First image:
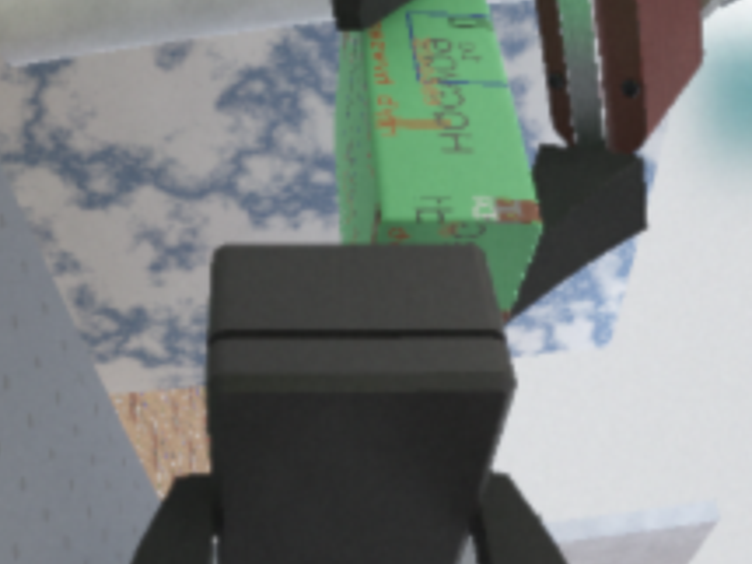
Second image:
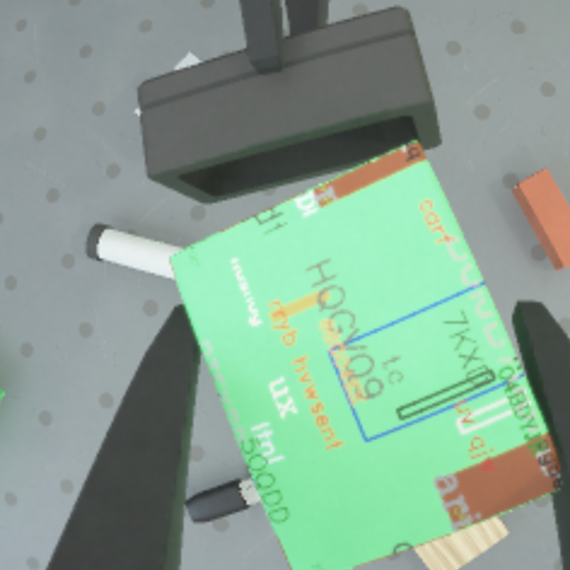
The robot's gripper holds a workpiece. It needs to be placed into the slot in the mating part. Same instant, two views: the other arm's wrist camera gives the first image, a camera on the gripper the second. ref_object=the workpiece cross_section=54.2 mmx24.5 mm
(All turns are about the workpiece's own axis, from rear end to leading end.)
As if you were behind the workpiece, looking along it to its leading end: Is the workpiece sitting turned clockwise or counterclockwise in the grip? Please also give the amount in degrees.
counterclockwise, 16 deg
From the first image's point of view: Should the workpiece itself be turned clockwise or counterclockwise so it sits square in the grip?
counterclockwise
